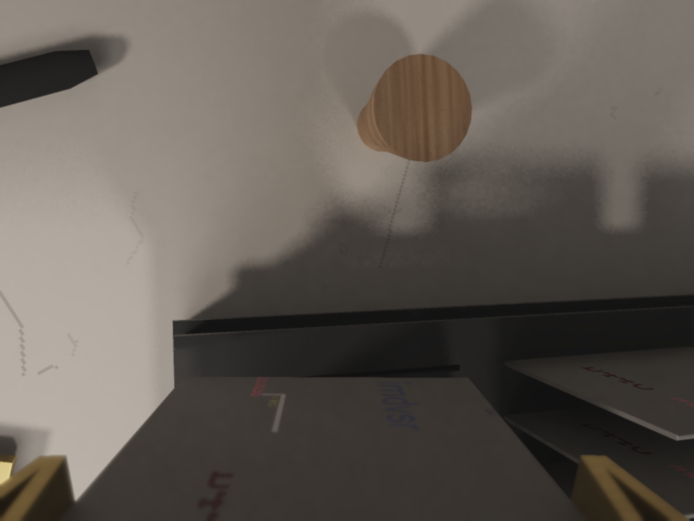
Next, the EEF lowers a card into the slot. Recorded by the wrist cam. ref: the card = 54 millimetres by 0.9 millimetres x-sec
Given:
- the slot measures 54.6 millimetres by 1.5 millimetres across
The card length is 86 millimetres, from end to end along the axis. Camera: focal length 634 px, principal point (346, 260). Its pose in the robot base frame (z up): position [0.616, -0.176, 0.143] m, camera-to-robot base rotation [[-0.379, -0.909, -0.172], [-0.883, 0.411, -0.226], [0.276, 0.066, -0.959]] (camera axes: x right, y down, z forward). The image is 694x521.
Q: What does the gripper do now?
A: Tilt the card's rear end 14.4° right, pivoting on its leading end. Move the card 7.7 mm right and 3.7 mm down in the image. Then guide it straight in.
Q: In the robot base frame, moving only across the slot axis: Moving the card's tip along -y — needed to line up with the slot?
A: Yes
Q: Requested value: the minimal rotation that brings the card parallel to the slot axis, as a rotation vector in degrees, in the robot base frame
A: [13, -5, 0]
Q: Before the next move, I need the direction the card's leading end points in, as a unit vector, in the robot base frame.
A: [-0.09, -0.23, -0.97]
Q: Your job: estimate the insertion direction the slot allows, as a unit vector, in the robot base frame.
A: [0.00, 0.00, -1.00]
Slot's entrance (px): (344, 376)
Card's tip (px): (327, 379)
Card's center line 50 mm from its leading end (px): (325, 498)
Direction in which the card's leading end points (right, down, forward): [-0.03, -0.08, 1.00]
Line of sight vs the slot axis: 21.2°
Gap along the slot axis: 14.7 mm
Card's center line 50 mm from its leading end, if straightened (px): (434, 486)
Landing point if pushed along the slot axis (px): (310, 362)
